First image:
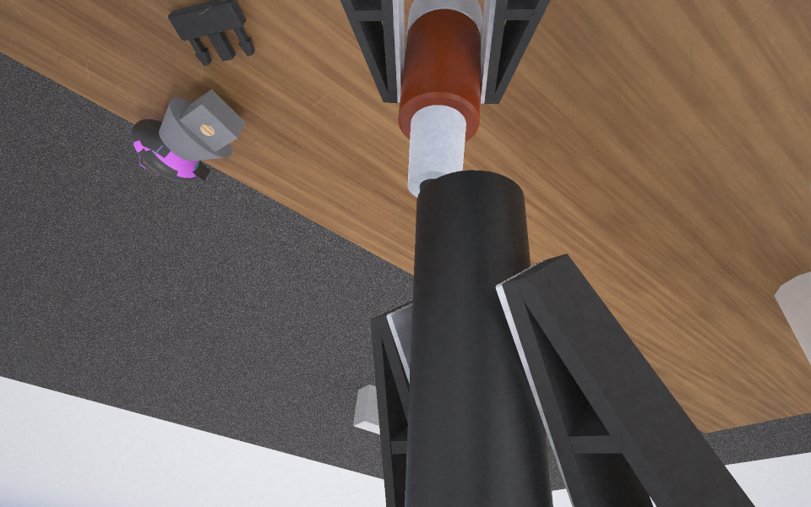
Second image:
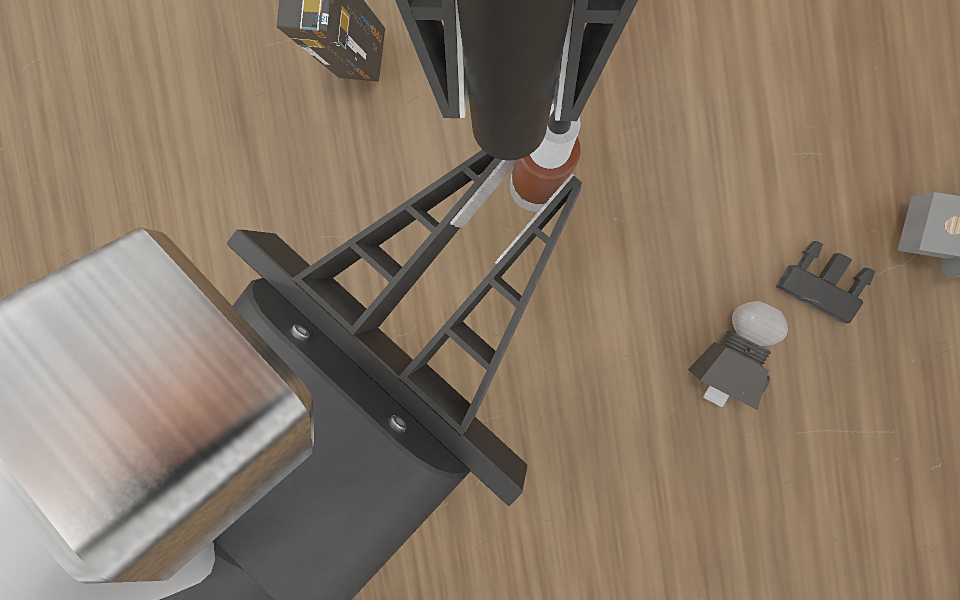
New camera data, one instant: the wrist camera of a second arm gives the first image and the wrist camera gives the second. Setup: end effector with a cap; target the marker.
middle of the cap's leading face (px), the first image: (469, 201)
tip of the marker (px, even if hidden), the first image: (431, 234)
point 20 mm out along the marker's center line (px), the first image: (423, 356)
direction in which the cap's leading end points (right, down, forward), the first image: [0.04, -0.89, 0.46]
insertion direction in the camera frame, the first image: [0.08, -0.90, 0.42]
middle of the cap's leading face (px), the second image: (509, 124)
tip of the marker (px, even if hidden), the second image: (566, 103)
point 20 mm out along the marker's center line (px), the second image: (588, 44)
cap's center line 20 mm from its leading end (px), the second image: (511, 70)
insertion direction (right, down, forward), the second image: [-0.01, 0.11, 0.99]
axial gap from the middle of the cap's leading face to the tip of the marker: 0.5 mm
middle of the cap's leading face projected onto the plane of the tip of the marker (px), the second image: (509, 126)
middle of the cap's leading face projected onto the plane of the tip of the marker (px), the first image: (469, 198)

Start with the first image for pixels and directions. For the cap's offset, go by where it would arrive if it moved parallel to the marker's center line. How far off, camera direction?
11.2 mm too close to the camera.

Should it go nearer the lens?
No

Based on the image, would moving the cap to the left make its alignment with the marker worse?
No

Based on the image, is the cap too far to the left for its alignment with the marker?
No

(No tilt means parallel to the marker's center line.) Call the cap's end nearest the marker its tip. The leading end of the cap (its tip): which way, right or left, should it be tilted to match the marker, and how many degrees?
Right, 2°

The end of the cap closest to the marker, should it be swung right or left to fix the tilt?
It should be swung right.

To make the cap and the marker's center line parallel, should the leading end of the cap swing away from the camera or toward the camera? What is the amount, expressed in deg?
toward, 2°
